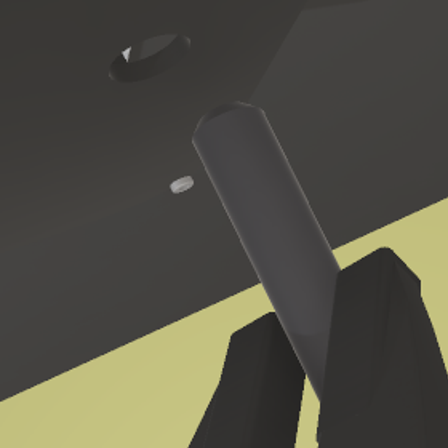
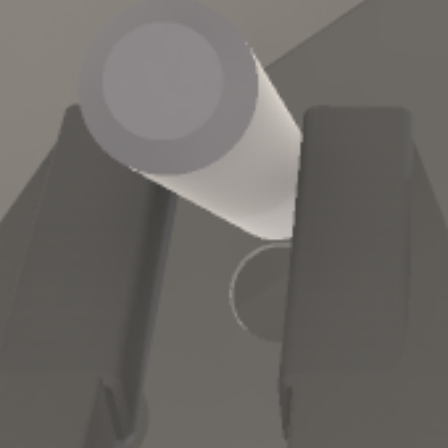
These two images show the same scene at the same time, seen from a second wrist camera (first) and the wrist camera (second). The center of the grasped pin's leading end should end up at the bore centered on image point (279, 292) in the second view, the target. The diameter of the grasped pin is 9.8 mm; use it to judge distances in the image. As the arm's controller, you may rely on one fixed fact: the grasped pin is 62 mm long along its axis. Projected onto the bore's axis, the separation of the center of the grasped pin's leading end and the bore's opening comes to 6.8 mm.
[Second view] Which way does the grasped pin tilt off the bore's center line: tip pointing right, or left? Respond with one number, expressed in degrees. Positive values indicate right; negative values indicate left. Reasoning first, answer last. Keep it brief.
Tip at (277, 191)
50 mm back along its center line: (197, 114)
If it were straight, that would be at (196, 64)
The difference has a component of 2.1 px right
At about 16.21 px/mm, that's 2.1 / 16.21 = 0.1 mm
Its back end leans asin(0.1 / 50) = 0° that way
So: 0
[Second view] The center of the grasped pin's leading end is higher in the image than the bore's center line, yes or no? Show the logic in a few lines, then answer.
Tip at (277, 191), bore at (279, 292)
Gap along the axis ≈ 6.8 mm
Pushed straight in, it lands at (284, 201)
Its miss has a component of 91.1 px up in the image
Scale that way ≈ 9.7 px/mm
Offset = 91.1 / 9.7 = 9.4 mm
So: Yes
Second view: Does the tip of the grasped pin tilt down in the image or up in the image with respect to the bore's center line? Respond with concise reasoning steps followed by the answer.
Tip at (277, 191)
50 mm back along its center line: (197, 114)
If it were straight, that would be at (196, 64)
The difference has a component of 49.4 px down in the image
At about 15.77 px/mm, that's 49.4 / 15.77 = 3.1 mm
Its back end leans asin(3.1 / 50) = 4° that way, so its tip points up in the image
So: Up
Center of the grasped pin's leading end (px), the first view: (222, 115)
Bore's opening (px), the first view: (150, 58)
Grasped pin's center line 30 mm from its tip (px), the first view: (325, 325)
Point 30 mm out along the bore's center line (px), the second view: (242, 261)
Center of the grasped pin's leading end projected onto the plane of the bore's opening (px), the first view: (197, 67)
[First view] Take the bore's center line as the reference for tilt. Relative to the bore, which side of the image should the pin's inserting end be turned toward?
Left
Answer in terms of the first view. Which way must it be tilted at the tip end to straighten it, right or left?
left
